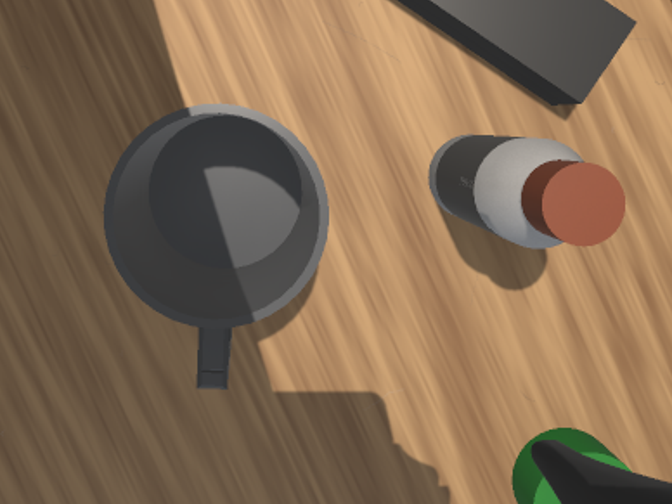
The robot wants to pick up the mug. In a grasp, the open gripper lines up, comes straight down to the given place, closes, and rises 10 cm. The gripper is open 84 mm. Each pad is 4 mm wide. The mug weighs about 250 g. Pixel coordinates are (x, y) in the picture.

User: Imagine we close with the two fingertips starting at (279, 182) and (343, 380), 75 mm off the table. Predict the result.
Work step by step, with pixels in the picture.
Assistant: Way in: clear.
The fingers overlap it by 24 mm from their tips.
Width at the pads: 6 mm
Once gripped, the pads press on it head-on.
Weight: about 250 g
Center of mass: (221, 213), 37 mm horizontally from the middle of where it's gripped
The pads can hold that.
Answer: It's held firmly, and lifts cleanly.
